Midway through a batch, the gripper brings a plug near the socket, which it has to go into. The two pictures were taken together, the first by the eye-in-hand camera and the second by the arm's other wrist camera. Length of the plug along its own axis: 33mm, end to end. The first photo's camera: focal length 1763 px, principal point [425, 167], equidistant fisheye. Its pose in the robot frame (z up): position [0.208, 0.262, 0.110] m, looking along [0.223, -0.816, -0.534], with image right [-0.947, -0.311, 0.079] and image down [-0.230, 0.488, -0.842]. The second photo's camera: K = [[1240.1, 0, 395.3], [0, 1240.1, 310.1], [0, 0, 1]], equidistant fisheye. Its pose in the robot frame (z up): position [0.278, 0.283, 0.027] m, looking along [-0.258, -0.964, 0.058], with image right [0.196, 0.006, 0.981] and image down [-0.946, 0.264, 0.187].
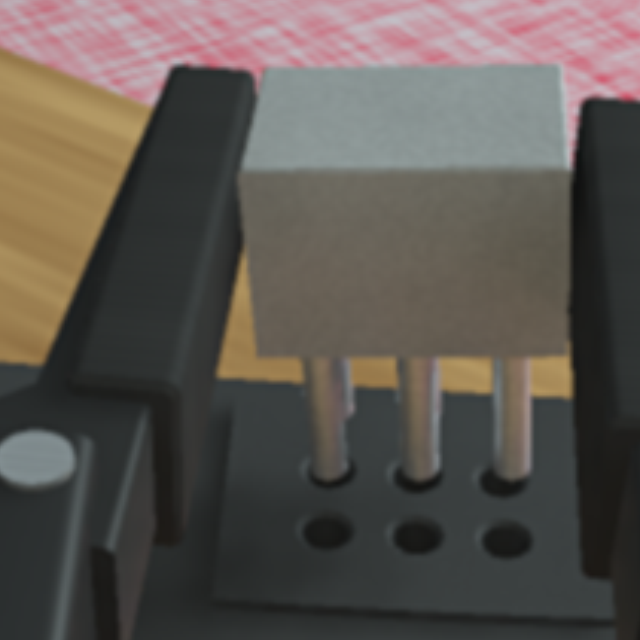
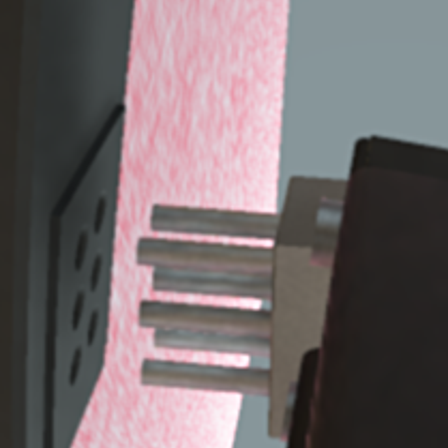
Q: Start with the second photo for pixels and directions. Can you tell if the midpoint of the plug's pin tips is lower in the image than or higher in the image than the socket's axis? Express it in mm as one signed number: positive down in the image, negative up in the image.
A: -0.6

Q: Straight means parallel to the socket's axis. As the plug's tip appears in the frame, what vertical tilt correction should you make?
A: Tip tilted up

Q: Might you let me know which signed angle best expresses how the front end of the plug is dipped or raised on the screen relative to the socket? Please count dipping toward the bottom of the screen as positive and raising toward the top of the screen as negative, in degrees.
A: +6°

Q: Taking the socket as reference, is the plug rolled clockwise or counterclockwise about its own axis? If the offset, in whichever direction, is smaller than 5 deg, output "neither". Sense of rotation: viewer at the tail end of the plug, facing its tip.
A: neither

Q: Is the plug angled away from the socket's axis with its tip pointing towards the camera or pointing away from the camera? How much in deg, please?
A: Away, 2 deg

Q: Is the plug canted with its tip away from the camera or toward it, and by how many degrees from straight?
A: Tip away from the camera, 2°

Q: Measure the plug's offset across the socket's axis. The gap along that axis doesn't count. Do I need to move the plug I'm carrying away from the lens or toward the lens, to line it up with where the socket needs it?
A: I need to move it toward the lens.

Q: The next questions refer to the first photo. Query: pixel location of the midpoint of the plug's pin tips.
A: [421, 438]

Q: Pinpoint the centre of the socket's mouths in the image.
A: [415, 504]

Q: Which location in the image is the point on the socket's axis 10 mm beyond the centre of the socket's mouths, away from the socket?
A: [423, 421]

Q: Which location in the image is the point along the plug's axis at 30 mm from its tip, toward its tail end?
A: [409, 147]

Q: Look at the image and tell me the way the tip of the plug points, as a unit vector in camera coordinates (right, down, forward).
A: [0.03, 0.86, 0.51]

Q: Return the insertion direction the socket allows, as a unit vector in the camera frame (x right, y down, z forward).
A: [-0.08, 0.84, 0.53]

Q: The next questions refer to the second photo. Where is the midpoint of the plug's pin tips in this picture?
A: [147, 295]

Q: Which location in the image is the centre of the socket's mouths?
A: [87, 288]

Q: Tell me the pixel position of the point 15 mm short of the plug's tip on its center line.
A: [276, 305]

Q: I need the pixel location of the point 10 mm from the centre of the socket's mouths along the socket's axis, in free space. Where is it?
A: [171, 305]

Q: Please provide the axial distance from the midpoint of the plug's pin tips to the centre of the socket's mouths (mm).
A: 6.9 mm

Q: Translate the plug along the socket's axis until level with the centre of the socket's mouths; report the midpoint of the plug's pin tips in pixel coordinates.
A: [90, 284]

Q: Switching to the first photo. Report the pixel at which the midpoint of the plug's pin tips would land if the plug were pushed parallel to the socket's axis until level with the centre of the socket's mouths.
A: [416, 495]

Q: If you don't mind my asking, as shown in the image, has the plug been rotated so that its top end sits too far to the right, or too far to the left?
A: Its top end sits 6° too far to the left.

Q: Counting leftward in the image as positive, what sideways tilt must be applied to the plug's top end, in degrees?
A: -6°
